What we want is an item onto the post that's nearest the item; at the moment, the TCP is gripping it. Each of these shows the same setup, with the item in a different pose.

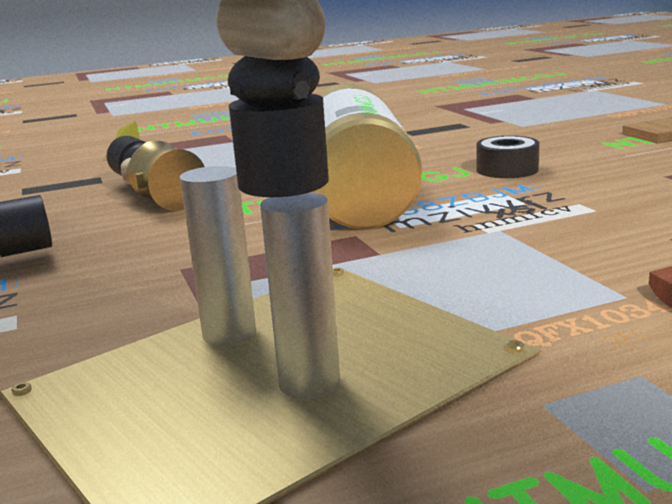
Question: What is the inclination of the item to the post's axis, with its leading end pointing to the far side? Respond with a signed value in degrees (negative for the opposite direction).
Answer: 1
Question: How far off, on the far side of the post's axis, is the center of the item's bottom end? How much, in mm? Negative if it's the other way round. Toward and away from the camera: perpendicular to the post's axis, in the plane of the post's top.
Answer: -1
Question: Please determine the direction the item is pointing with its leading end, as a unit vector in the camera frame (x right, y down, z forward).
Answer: [0.06, 0.92, 0.38]
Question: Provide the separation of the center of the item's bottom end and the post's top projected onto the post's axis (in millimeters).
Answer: 5

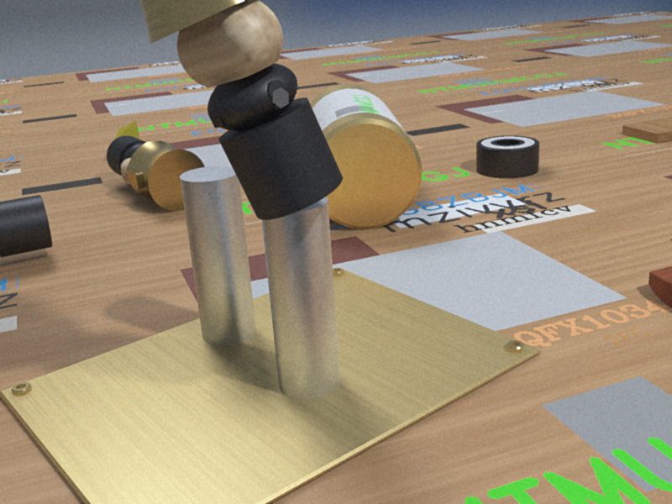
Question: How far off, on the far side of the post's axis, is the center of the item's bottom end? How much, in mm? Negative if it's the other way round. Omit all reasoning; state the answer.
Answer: -10
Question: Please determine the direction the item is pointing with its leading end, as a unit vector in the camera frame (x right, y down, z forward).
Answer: [0.40, 0.85, 0.33]
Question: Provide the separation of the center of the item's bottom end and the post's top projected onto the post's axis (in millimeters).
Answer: 4

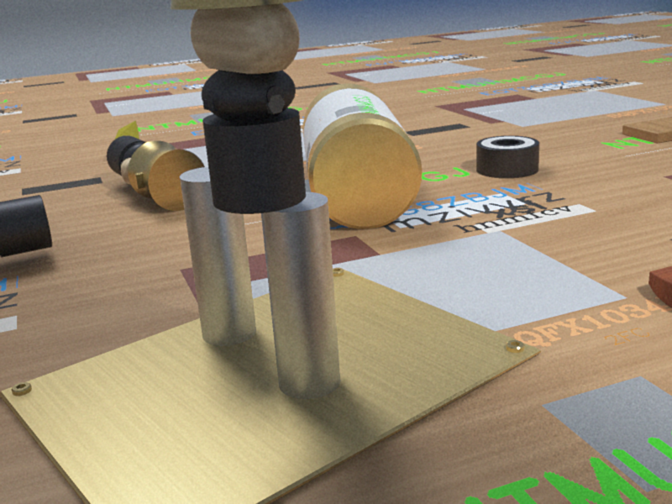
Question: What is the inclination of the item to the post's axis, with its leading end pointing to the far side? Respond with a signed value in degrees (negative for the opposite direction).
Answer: 0
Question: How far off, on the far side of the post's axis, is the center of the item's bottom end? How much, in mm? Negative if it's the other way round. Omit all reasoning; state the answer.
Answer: -6
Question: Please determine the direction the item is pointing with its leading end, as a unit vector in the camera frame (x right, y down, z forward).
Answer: [0.06, 0.93, 0.36]
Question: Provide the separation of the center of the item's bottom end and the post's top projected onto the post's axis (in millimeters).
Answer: 3

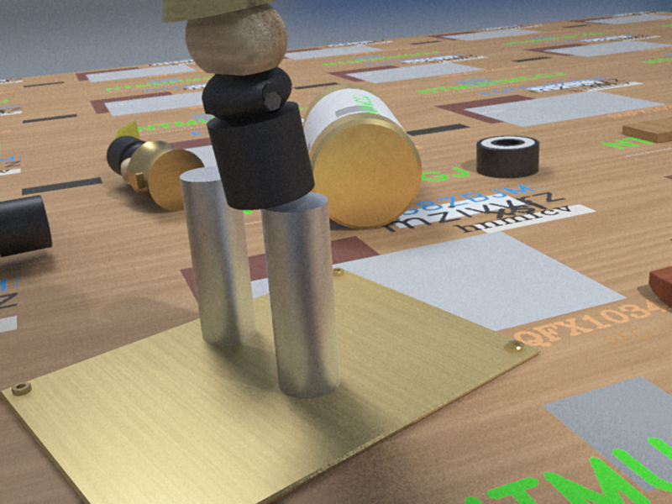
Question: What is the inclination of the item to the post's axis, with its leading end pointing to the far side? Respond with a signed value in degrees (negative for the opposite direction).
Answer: 1
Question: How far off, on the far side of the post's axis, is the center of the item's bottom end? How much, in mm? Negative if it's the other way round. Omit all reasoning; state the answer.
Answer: 1
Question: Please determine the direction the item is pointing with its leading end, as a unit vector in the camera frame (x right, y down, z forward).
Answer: [0.19, 0.90, 0.39]
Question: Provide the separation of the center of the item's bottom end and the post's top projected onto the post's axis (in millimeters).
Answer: 3

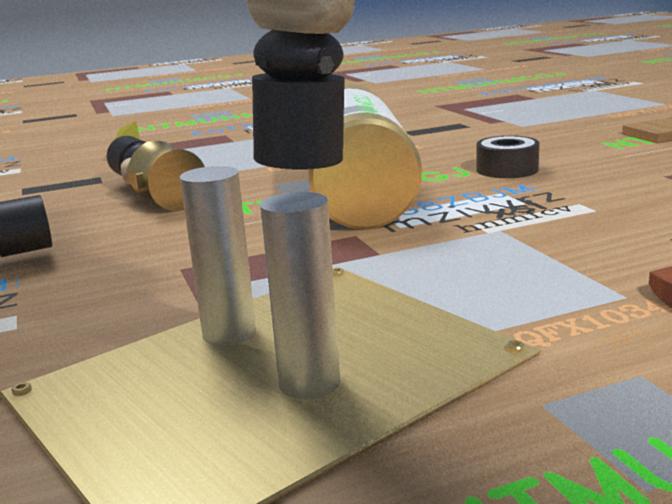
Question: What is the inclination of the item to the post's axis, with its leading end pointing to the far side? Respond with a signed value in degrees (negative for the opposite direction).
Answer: -1
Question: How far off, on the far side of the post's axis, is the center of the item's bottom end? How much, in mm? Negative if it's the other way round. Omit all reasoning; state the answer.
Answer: 5
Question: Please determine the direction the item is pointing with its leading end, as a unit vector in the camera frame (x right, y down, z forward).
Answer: [-0.02, 0.94, 0.33]
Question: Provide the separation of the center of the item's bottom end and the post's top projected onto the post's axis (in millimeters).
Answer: 10

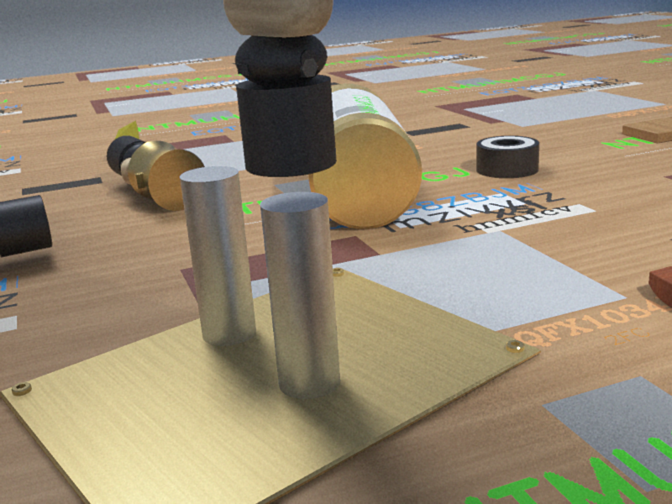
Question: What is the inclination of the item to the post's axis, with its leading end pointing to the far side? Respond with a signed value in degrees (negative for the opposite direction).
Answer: 0
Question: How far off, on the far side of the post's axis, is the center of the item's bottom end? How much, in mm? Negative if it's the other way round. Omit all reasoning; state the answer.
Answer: 0
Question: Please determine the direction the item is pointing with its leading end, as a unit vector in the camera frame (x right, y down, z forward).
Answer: [0.07, 0.93, 0.36]
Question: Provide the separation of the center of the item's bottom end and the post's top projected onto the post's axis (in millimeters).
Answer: 10
